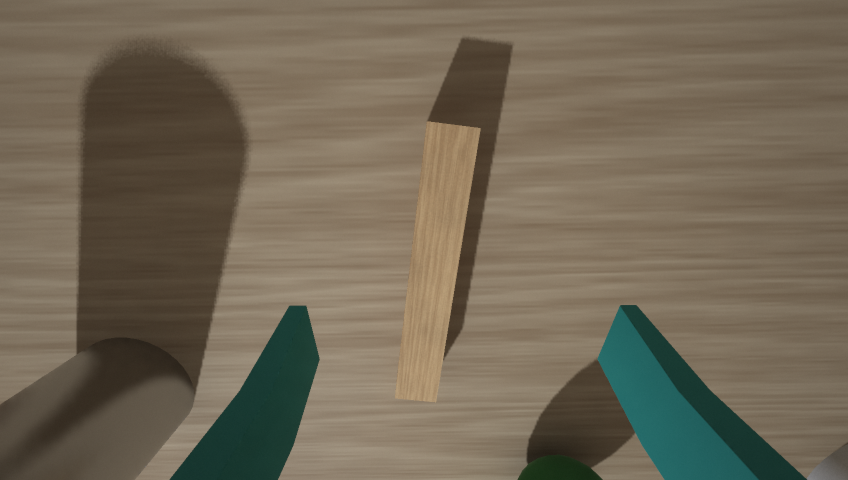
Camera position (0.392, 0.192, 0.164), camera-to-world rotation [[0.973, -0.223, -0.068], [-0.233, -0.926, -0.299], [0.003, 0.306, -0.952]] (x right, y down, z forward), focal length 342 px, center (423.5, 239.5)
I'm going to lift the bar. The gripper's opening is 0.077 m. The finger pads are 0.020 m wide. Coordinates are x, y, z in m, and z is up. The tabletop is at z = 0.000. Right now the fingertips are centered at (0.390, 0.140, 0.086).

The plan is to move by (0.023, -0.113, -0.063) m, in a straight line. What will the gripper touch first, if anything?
Nothing
